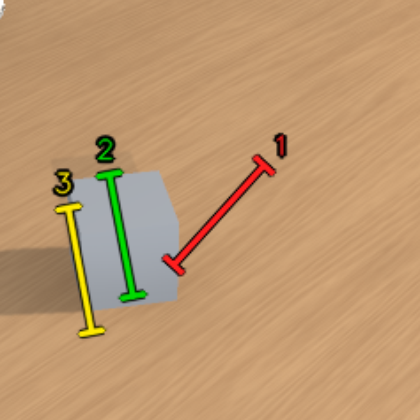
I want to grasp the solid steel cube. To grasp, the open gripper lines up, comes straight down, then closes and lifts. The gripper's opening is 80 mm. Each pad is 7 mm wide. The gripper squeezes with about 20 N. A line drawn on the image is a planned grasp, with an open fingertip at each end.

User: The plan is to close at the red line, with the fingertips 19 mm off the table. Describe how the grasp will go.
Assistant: A finger hits the solid steel cube on the way in.
